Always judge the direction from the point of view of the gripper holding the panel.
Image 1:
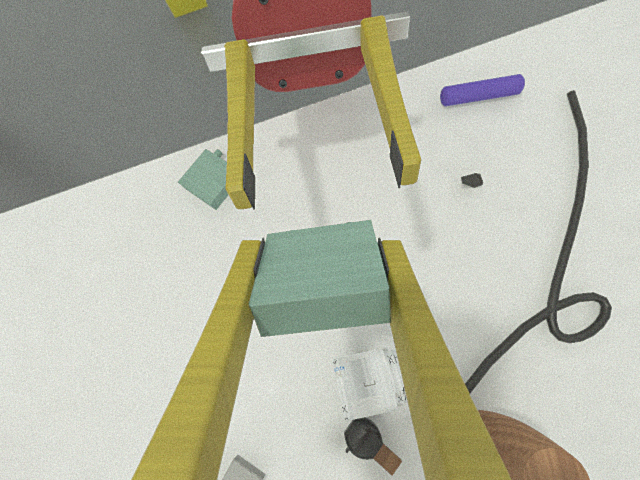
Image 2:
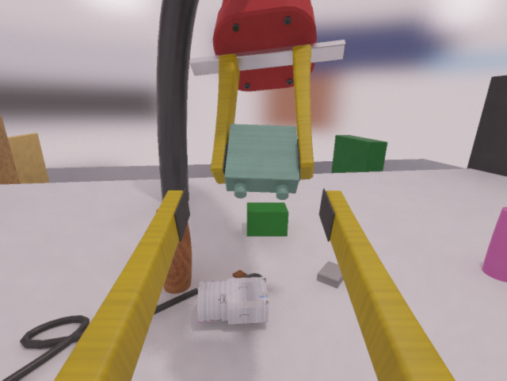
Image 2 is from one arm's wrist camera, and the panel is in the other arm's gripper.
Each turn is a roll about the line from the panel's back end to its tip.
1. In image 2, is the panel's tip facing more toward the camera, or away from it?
Toward

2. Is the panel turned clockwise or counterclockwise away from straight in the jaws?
Counterclockwise

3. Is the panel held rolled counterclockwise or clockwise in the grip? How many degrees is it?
Counterclockwise, 9.0°
